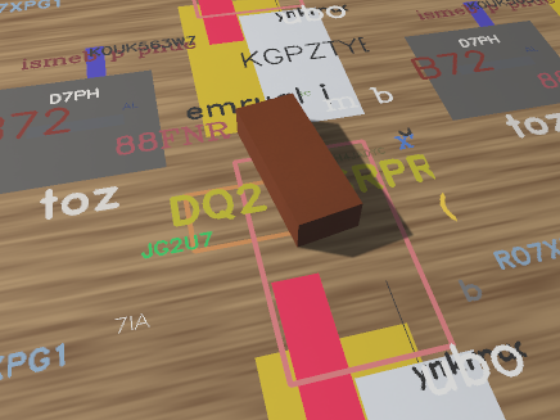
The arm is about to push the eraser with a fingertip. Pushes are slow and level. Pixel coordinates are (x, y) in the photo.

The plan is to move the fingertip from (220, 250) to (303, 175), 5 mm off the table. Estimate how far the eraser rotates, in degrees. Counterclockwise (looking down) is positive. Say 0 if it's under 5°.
30
